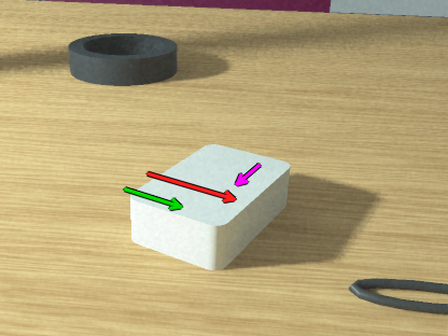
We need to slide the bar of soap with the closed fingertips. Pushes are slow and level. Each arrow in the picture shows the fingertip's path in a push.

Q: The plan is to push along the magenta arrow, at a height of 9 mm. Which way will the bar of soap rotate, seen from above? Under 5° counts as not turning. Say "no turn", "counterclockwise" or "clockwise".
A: no turn
